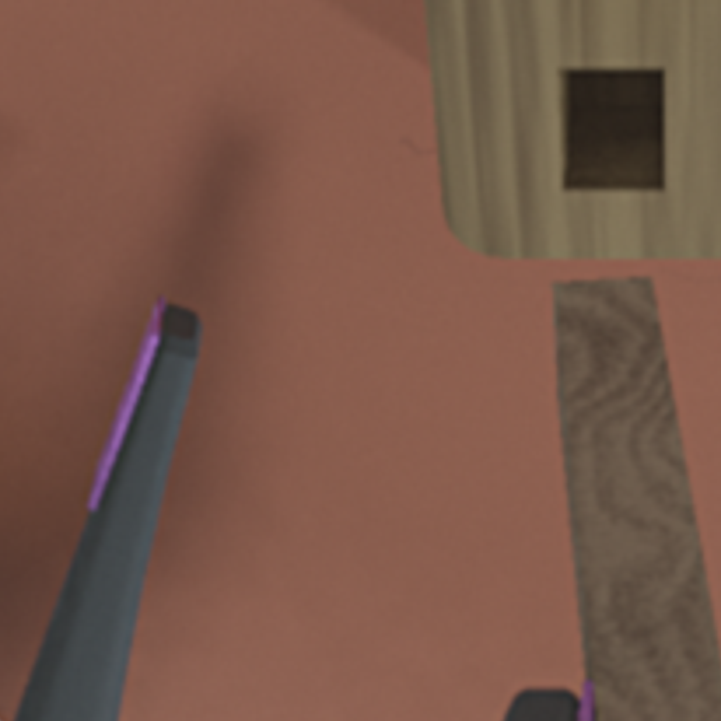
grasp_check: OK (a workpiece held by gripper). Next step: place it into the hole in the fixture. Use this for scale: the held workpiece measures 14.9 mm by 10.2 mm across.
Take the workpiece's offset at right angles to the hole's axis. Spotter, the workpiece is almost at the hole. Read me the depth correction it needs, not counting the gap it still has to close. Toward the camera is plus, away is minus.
+2.5 mm
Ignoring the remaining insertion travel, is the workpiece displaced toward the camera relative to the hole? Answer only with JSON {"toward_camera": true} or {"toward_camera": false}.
{"toward_camera": false}
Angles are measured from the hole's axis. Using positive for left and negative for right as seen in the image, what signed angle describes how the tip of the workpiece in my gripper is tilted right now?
5.9°
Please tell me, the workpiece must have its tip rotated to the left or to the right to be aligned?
To the right.
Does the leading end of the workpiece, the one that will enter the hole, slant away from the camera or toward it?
away
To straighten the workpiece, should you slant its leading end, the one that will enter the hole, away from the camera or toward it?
toward
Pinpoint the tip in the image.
(604, 340)
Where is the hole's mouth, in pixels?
(612, 130)
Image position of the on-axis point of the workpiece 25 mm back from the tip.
(624, 485)
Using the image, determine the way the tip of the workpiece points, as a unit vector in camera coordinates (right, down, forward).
[-0.11, -0.53, 0.84]
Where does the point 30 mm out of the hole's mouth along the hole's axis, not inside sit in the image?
(604, 285)
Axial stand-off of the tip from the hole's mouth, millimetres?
36.2 mm
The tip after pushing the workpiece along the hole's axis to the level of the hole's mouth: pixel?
(613, 148)
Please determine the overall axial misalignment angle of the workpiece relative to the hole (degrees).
8.3
